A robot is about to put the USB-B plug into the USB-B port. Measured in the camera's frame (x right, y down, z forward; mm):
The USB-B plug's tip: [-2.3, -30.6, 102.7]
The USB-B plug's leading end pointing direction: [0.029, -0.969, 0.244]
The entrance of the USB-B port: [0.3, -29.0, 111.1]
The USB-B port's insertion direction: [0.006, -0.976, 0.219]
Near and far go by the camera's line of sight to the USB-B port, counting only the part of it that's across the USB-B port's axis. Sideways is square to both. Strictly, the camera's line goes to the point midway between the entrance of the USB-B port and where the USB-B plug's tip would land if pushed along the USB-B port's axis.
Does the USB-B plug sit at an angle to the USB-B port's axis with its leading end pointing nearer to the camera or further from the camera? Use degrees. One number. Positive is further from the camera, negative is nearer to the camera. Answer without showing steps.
2

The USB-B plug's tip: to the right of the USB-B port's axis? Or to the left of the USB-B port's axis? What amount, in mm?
Left, 3 mm

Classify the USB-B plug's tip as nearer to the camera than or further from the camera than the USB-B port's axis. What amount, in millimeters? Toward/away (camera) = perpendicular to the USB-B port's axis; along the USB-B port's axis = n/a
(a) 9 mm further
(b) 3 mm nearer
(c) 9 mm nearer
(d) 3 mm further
c

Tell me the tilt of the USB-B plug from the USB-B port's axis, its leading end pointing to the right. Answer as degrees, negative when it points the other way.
1
